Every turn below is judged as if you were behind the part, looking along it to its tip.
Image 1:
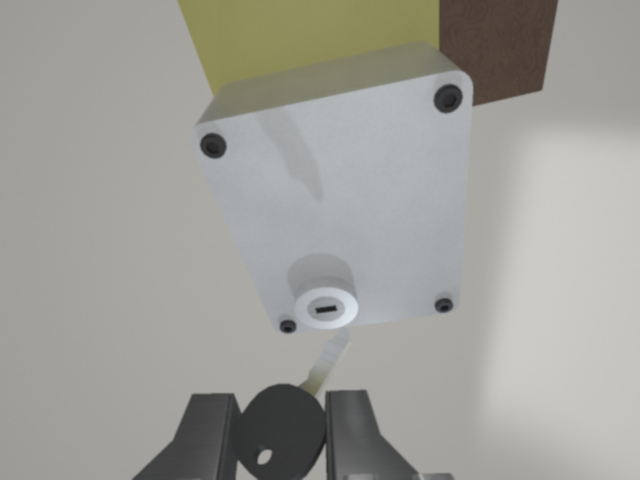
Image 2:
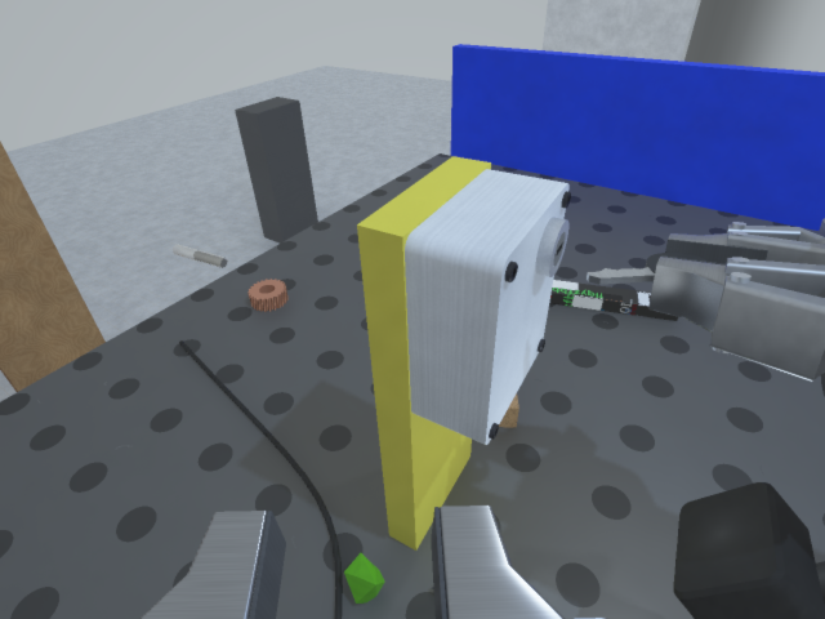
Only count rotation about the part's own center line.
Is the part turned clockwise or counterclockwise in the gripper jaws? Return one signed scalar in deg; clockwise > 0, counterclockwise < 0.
-11
